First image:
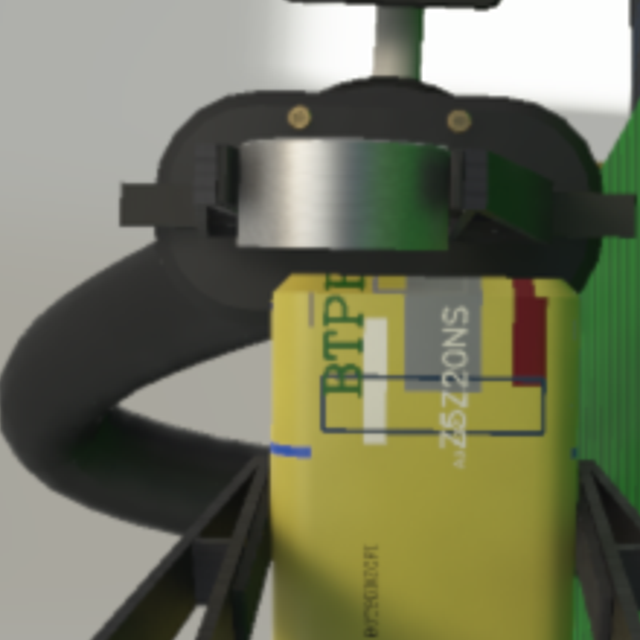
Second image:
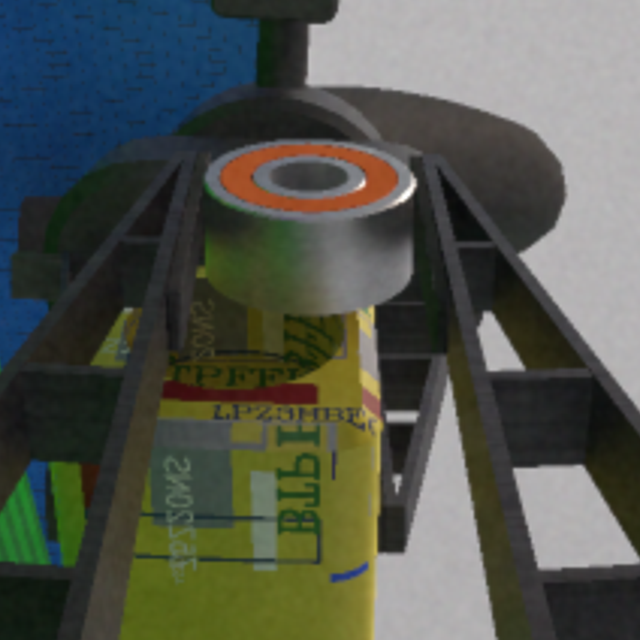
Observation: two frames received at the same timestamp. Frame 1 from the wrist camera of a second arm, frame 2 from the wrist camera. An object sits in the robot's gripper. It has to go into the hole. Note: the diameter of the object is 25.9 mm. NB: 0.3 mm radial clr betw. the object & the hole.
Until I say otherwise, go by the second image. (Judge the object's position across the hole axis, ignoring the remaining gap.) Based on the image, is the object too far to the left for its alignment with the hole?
No
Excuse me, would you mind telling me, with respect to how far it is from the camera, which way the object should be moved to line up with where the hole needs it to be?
Nearer the camera
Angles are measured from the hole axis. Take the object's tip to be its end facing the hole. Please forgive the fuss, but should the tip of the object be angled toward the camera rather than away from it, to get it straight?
No
